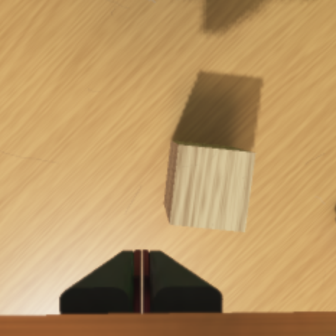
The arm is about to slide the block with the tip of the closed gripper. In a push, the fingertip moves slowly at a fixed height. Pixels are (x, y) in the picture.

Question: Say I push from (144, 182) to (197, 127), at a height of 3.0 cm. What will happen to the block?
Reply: It slides, and turns clockwise by about 25° (seen from above).
